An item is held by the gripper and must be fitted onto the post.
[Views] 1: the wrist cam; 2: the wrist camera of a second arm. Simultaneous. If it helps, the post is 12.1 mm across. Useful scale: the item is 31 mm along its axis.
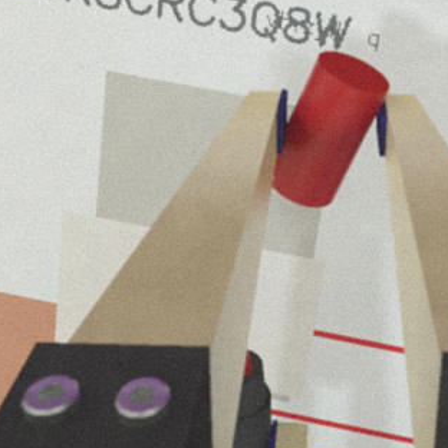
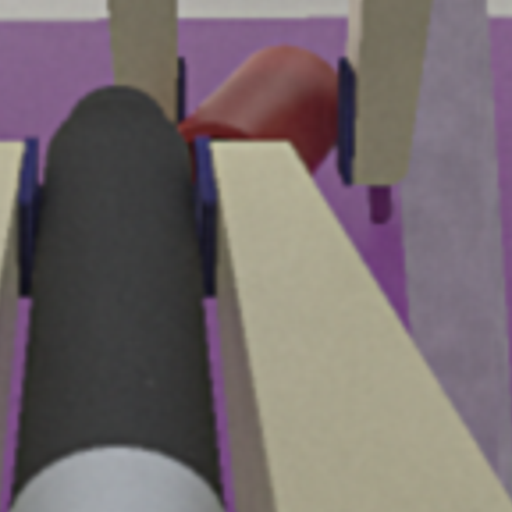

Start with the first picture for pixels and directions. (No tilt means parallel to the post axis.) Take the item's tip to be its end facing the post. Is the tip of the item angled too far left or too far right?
Too far left
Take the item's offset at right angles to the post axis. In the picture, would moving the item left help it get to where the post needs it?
Yes
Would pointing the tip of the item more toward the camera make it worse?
No
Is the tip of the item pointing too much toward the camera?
No
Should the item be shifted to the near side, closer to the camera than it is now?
Yes
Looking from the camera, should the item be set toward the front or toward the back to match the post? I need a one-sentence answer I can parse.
It should be set toward the front.
